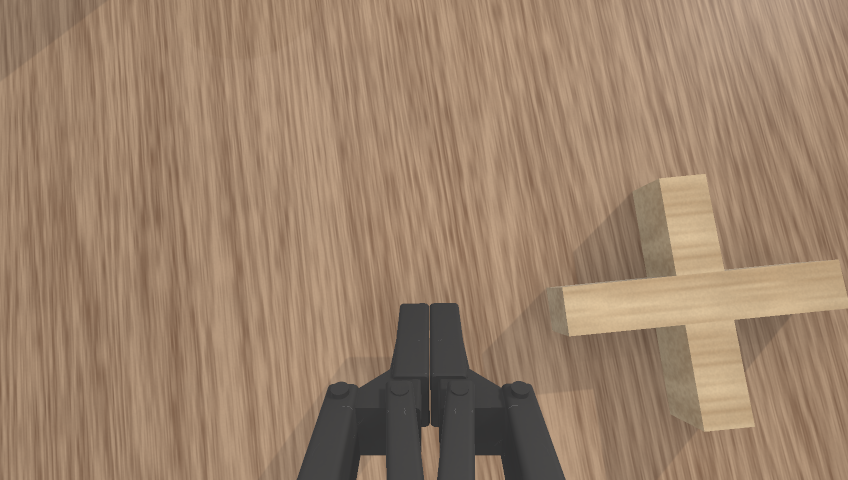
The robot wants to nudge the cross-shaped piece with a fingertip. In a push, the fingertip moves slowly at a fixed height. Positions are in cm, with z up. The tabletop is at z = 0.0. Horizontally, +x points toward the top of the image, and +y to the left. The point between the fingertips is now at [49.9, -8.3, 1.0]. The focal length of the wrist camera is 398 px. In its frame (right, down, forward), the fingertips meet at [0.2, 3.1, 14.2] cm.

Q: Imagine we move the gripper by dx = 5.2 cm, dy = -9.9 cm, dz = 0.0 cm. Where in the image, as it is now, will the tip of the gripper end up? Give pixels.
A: [697, 183]

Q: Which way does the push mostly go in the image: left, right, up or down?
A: right

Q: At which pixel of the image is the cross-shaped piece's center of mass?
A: [687, 297]

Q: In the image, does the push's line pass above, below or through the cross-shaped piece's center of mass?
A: Above it

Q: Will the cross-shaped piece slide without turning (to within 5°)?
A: No.

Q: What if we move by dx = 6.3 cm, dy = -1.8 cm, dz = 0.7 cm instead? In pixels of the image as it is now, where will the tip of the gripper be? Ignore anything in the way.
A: [479, 149]

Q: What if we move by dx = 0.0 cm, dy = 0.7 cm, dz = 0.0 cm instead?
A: [409, 325]

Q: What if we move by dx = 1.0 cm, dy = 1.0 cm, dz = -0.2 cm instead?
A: [400, 296]

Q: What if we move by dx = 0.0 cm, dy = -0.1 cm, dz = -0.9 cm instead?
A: [431, 323]
